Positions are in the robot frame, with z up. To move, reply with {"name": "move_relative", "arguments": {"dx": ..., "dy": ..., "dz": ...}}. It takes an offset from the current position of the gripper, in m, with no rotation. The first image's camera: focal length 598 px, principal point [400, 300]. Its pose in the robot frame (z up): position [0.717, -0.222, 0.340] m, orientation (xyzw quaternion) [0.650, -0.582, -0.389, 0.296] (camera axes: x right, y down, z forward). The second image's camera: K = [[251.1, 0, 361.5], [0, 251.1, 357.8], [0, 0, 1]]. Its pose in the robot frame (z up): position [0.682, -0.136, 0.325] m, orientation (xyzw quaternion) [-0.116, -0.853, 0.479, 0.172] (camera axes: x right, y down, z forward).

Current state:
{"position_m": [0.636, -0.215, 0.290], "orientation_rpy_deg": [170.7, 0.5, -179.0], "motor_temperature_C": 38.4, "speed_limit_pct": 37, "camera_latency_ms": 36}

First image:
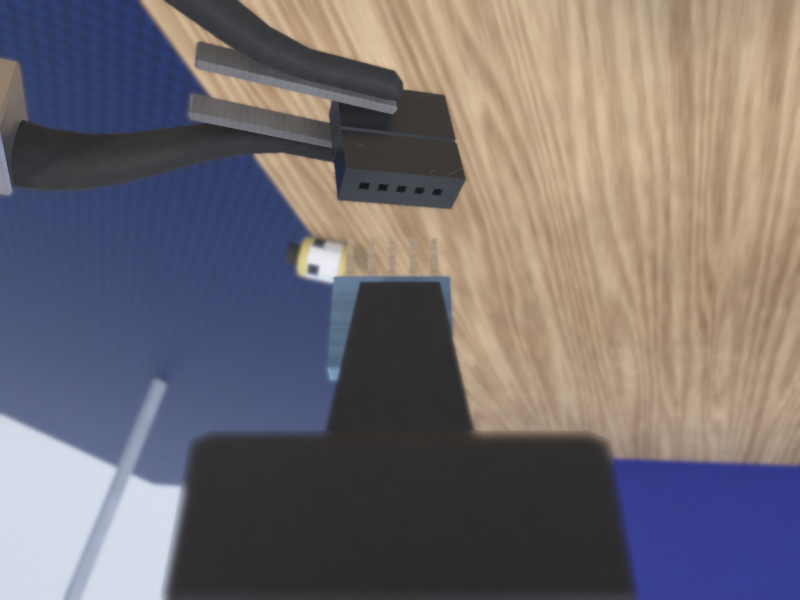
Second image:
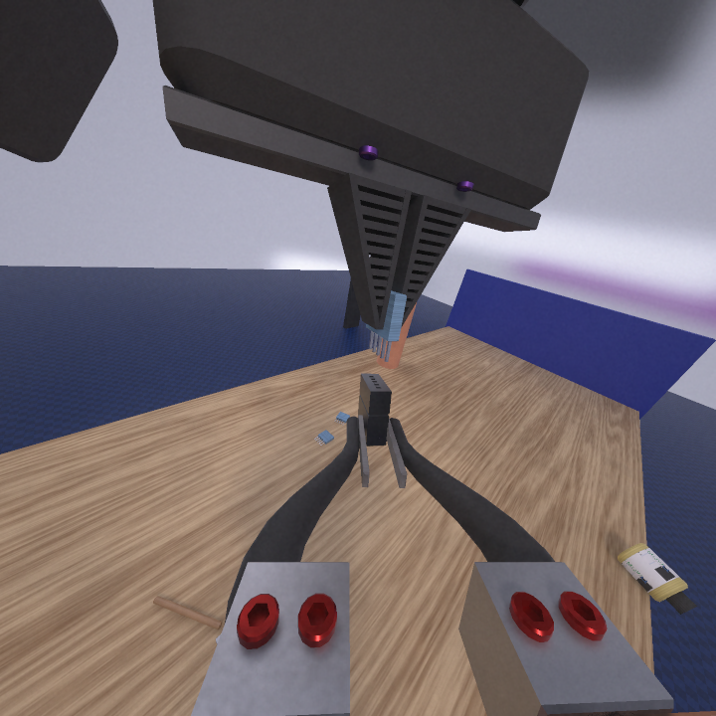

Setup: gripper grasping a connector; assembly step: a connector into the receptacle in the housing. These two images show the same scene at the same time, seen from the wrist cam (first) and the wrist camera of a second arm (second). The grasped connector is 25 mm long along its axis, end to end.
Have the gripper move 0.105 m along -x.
{"name": "move_relative", "arguments": {"dx": -0.105, "dy": 0.000, "dz": 0.000}}
